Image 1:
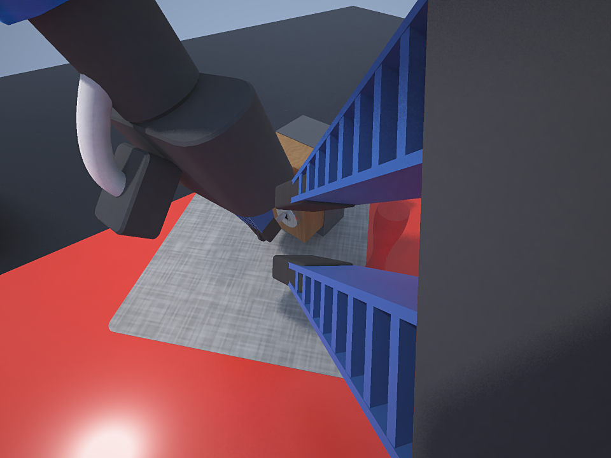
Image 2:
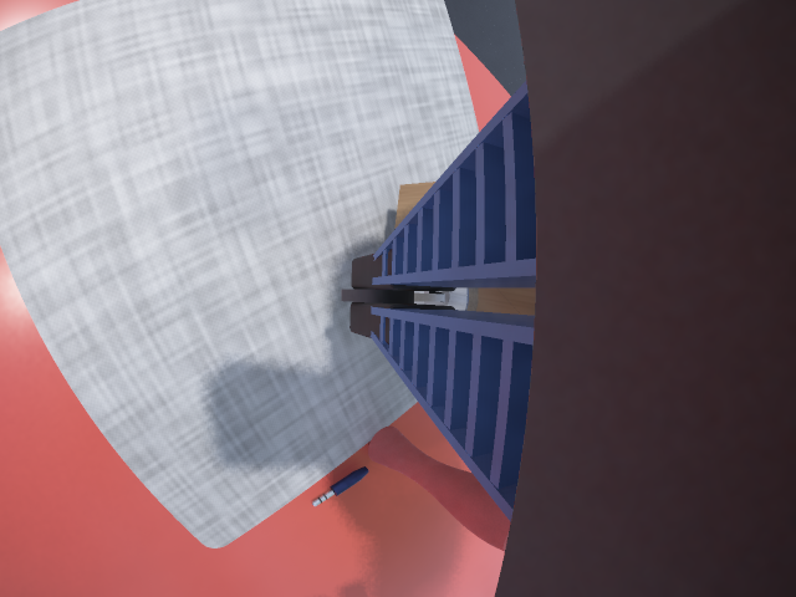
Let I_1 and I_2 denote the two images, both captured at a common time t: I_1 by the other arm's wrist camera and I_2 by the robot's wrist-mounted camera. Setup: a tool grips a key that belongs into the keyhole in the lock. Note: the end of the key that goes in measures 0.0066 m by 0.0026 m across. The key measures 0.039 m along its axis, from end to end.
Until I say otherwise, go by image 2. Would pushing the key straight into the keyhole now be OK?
No. Roll the key 8° clockwise, as seen from its back end. Move the key 1 mm up in the image and 4 mm away from the camera. Then slide it straight in.
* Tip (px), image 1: (285, 214)
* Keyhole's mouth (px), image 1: (286, 216)
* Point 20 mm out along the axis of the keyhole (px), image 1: (273, 227)
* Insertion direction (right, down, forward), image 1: [0.63, -0.59, 0.50]
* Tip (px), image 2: (442, 297)
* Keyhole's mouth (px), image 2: (436, 296)
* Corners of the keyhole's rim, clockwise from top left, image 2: (429, 290), (444, 293), (443, 302), (428, 299)
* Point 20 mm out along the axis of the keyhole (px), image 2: (395, 294)
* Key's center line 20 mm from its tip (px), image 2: (400, 296)
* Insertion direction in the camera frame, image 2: [0.75, 0.03, 0.66]
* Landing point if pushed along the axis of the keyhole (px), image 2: (444, 298)
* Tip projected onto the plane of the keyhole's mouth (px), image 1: (285, 213)
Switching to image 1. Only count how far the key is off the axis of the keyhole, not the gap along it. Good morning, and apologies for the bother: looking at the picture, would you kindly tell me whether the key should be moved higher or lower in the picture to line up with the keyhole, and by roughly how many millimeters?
Lower, by 3 mm
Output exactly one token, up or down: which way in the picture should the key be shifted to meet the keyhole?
down
